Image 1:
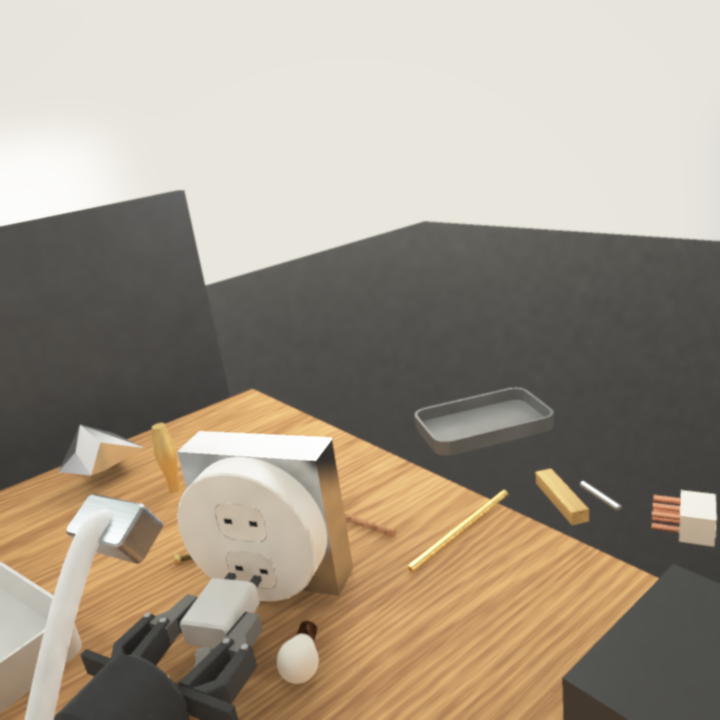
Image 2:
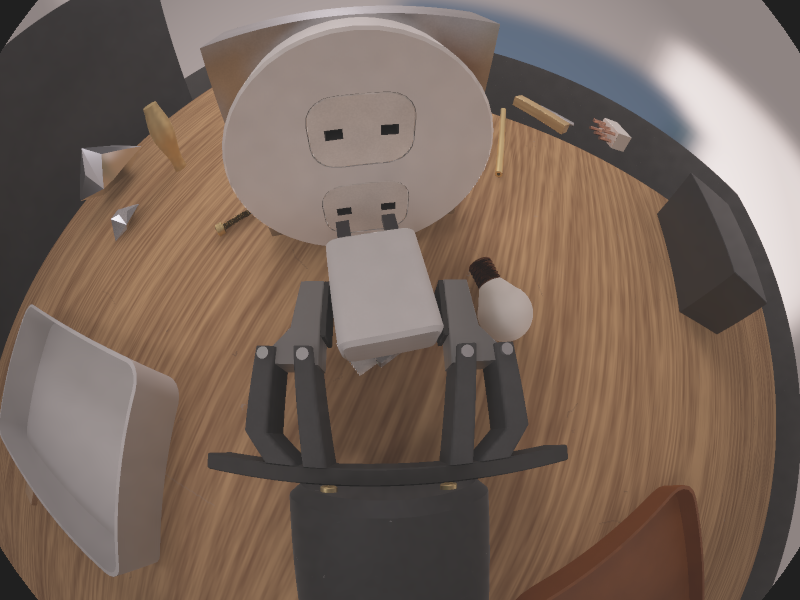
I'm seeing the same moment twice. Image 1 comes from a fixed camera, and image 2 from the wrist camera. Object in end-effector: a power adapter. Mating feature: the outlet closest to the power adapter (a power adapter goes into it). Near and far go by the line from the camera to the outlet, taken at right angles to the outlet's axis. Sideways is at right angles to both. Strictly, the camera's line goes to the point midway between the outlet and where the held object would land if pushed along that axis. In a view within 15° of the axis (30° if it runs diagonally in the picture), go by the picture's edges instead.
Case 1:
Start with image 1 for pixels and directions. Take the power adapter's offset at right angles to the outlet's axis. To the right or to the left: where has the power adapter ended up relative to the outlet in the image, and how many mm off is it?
To the left, 1.2 mm
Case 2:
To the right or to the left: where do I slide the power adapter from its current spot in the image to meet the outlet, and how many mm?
To the right, 1.2 mm
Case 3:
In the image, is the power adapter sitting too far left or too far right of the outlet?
Left
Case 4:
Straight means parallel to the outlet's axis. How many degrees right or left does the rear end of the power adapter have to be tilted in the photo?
2° left.
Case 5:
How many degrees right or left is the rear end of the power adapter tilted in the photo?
2° right.
